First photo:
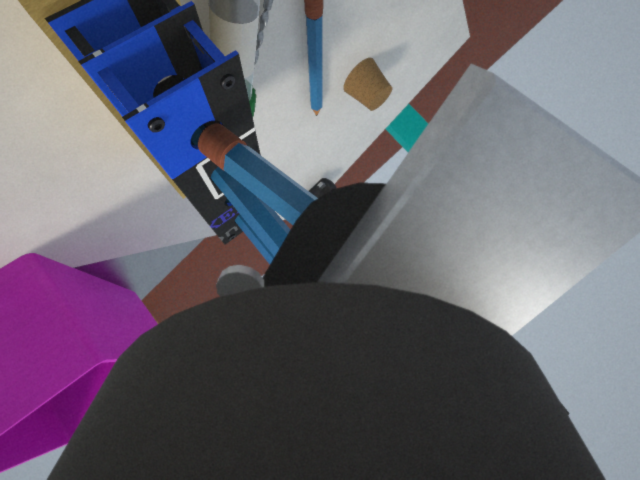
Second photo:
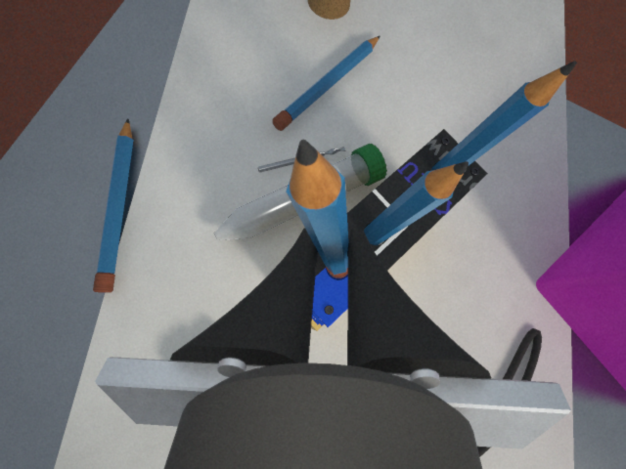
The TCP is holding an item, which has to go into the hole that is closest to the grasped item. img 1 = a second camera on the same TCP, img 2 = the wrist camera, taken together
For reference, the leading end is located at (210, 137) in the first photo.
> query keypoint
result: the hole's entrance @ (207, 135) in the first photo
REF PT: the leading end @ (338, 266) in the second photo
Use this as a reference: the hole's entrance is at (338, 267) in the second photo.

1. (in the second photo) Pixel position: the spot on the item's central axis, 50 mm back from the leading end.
(332, 244)
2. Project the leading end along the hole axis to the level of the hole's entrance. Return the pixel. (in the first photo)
(208, 135)
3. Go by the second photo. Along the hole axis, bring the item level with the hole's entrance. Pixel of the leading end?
(338, 267)
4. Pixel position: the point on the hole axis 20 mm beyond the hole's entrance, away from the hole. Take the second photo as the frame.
(347, 261)
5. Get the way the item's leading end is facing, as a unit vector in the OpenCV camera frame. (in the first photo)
[-0.76, -0.60, 0.27]
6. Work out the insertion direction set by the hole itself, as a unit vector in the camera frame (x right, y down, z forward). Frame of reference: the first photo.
[-0.64, -0.75, 0.16]
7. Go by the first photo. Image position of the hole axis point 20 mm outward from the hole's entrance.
(247, 183)
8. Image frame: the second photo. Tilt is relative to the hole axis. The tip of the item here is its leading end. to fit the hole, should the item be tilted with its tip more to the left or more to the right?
left
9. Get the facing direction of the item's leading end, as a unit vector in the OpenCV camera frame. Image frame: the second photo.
[0.09, 0.23, 0.97]
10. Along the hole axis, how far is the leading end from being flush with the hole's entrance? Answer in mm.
1.1 mm
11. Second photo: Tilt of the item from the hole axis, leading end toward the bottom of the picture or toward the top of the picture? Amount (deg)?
Down, 1°
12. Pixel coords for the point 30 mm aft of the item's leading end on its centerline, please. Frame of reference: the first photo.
(281, 192)
